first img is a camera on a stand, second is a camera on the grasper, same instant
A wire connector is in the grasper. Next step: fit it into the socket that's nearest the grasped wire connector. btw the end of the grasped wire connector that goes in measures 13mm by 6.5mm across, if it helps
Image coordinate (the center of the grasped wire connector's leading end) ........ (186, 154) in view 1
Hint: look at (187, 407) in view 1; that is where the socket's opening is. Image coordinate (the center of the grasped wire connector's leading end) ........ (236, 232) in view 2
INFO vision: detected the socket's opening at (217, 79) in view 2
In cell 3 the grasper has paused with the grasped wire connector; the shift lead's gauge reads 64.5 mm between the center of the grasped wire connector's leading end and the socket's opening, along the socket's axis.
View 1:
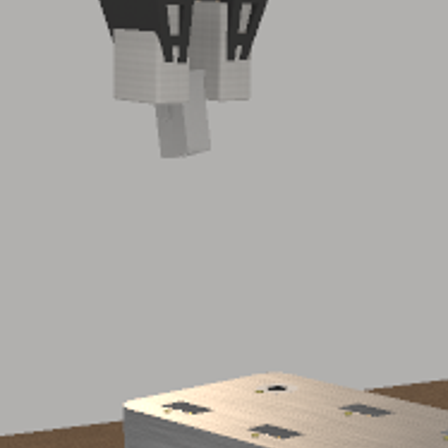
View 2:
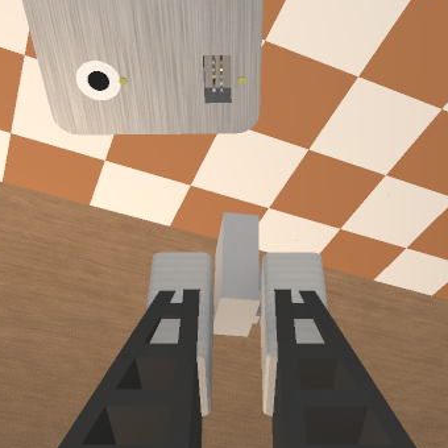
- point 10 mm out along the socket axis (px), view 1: (186, 369)
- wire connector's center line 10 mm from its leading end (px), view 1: (181, 112)
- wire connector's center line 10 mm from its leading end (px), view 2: (235, 277)
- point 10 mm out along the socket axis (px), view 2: (217, 101)
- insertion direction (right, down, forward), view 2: [-0.02, -0.78, 0.62]
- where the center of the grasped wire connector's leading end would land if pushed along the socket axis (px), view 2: (232, 55)
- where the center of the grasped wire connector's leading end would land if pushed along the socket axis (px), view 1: (192, 415)
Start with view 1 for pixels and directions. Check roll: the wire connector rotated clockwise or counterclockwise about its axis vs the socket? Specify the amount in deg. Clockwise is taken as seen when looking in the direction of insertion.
8.2° clockwise
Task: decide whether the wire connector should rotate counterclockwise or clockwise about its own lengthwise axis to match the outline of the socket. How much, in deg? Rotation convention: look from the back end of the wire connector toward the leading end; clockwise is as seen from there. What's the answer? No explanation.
8.2° counterclockwise
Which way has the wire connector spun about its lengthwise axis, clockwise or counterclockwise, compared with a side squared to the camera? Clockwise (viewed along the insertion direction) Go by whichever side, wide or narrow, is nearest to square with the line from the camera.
counterclockwise
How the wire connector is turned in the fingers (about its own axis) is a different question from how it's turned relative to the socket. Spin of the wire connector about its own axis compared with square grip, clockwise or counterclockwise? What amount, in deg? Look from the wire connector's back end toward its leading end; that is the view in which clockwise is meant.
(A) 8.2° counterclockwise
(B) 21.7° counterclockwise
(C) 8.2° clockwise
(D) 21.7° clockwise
C
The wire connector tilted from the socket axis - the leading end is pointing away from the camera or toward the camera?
toward
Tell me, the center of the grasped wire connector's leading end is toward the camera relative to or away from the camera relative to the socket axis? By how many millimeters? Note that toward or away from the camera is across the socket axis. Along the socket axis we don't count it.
7.8 mm toward
